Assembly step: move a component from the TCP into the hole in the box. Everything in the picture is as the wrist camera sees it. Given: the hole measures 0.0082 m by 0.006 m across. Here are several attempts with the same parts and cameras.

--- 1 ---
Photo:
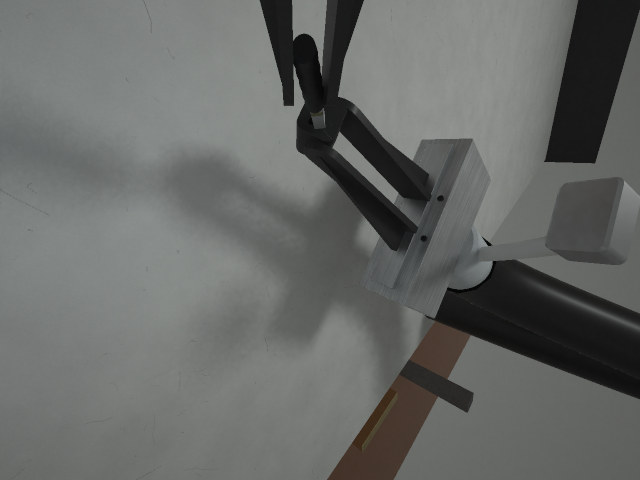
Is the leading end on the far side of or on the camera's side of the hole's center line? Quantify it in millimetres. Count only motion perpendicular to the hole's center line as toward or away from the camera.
2 mm to the camera's side
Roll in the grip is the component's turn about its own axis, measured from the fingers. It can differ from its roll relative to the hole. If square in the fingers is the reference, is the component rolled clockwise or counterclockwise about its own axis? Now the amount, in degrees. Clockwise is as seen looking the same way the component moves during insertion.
1° clockwise
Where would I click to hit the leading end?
[319, 121]
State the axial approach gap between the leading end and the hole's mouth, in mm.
1

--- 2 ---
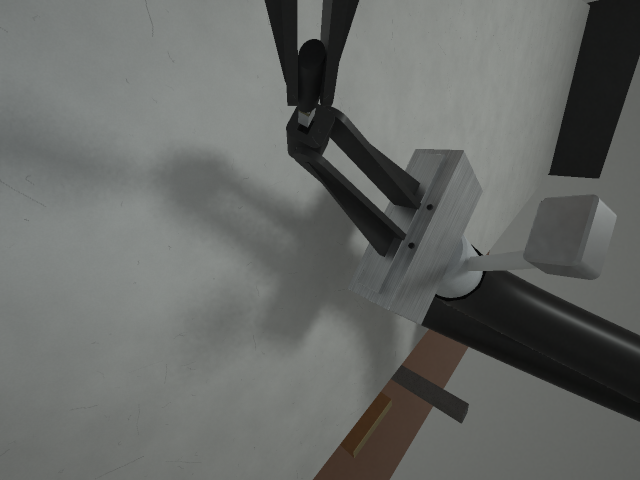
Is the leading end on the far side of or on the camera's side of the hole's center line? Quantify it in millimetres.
0 mm
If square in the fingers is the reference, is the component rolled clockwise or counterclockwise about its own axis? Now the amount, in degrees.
29° clockwise
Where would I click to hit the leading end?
[306, 118]
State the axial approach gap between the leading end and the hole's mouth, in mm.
7

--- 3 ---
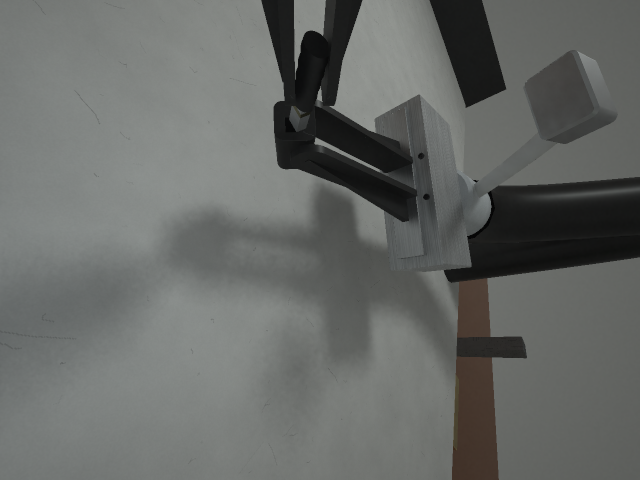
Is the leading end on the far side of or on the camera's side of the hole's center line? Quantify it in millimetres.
2 mm to the camera's side
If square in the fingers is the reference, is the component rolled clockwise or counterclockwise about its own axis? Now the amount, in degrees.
27° counterclockwise
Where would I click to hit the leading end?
[297, 124]
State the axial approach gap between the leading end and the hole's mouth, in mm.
3

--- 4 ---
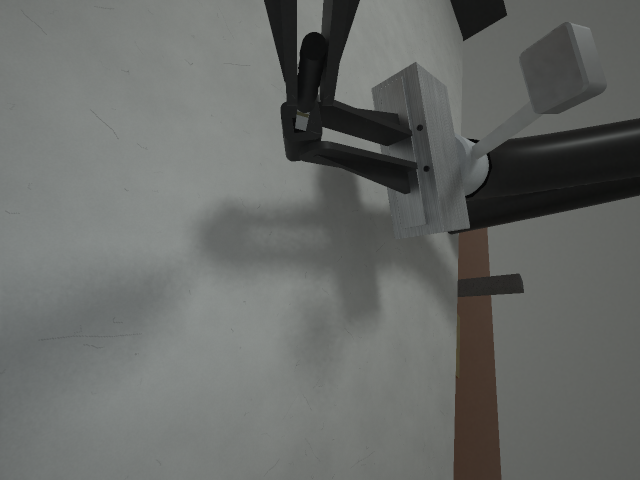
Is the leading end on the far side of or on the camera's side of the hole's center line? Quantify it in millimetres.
4 mm to the camera's side
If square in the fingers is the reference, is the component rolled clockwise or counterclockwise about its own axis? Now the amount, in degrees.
14° clockwise
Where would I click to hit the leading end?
[301, 123]
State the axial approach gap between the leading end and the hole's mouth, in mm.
12

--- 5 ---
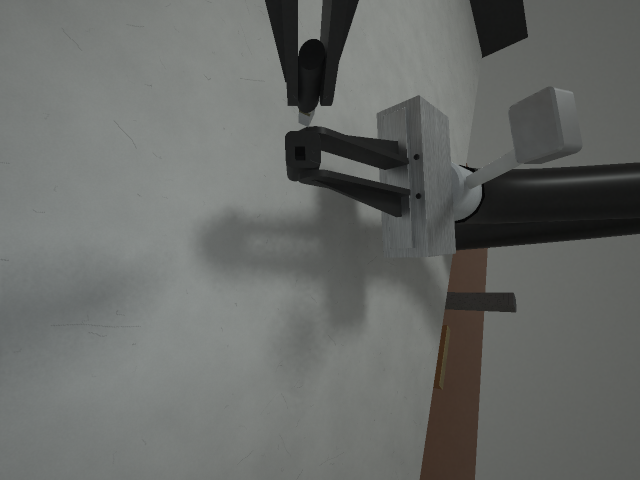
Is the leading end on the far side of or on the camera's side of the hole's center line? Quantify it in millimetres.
8 mm to the far side
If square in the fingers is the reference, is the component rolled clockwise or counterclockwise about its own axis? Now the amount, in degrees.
25° clockwise
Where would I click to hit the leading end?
[306, 118]
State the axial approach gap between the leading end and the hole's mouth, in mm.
28

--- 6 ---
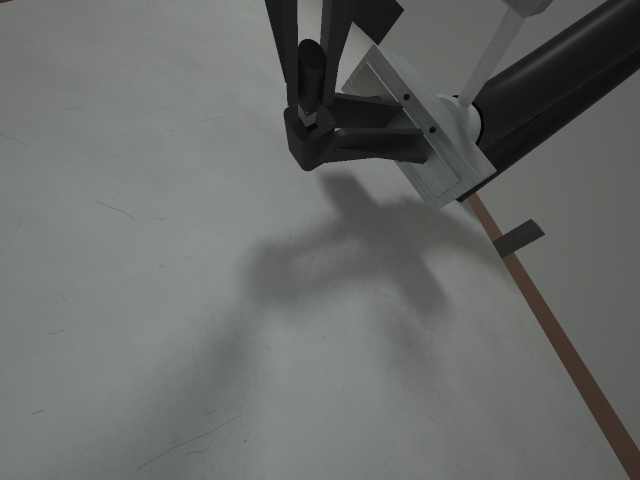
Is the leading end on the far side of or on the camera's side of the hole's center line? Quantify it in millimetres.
2 mm to the far side
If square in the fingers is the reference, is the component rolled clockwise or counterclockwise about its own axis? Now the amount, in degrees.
28° counterclockwise
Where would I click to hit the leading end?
[306, 118]
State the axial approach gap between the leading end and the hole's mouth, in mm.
1
